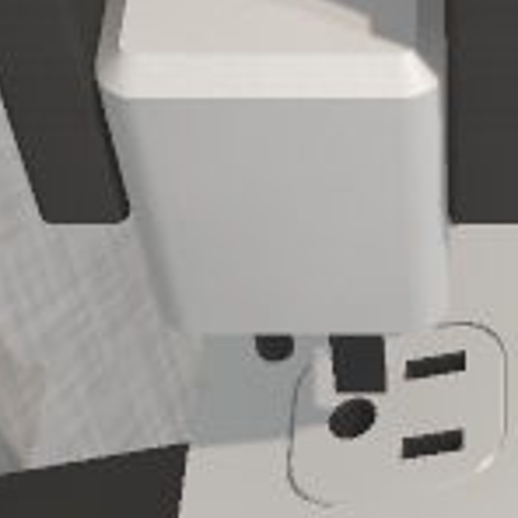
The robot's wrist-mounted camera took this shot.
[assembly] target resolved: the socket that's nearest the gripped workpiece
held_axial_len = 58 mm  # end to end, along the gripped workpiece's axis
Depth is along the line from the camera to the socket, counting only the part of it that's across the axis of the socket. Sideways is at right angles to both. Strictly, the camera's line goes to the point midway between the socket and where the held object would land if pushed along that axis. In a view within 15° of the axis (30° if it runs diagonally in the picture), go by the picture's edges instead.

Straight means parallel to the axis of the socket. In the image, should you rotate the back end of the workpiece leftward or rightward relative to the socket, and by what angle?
Leftward, 13.5°
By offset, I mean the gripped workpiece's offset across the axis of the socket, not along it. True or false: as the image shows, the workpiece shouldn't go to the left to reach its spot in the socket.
True
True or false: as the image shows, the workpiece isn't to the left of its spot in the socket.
False
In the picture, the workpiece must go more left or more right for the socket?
More right
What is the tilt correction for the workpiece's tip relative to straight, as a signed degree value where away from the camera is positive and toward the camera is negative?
-9.8°
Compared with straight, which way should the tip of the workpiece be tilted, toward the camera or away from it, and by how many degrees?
Toward the camera, 9.8°
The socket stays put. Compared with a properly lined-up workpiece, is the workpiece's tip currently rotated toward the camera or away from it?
The tip is rotated 9.8° away from the camera.
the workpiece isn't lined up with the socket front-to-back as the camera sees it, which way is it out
back, away from the camera
